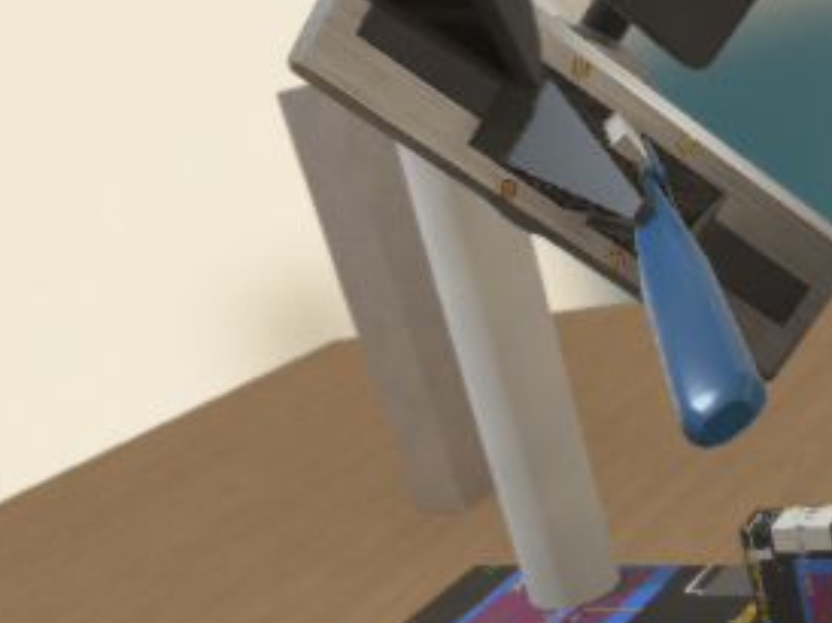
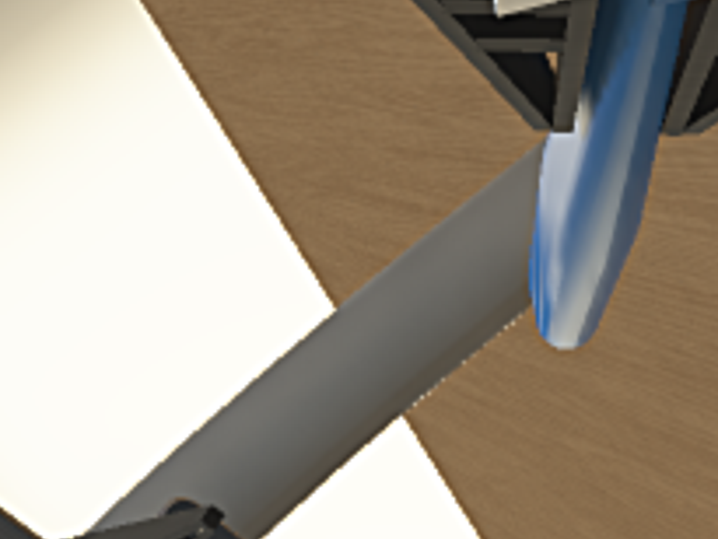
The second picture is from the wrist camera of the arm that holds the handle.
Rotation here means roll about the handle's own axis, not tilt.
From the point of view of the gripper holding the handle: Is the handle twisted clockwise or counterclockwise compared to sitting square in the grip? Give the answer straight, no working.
Counterclockwise
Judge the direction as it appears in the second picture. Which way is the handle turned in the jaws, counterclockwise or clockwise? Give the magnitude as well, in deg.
Counterclockwise, 15°
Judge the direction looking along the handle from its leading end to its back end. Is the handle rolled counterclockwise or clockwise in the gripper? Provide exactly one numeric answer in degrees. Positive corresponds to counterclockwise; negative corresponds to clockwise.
-15
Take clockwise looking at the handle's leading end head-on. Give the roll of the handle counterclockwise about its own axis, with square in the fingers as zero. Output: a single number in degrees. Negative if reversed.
-15
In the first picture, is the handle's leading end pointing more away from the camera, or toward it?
Toward
